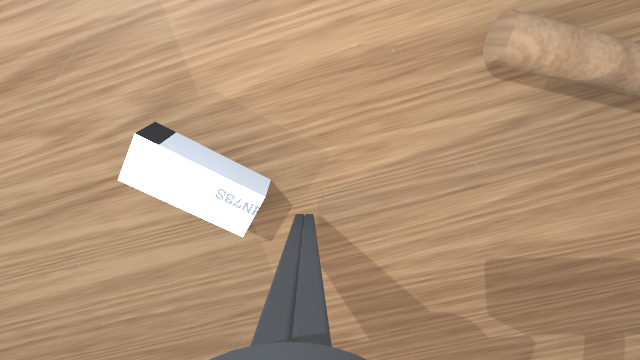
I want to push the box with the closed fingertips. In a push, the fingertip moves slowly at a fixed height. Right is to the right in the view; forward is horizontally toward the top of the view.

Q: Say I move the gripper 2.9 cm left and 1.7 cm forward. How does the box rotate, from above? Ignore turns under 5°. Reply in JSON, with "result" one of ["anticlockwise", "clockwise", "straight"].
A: {"result": "straight"}

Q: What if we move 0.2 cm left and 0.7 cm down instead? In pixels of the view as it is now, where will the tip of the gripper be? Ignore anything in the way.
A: [302, 221]
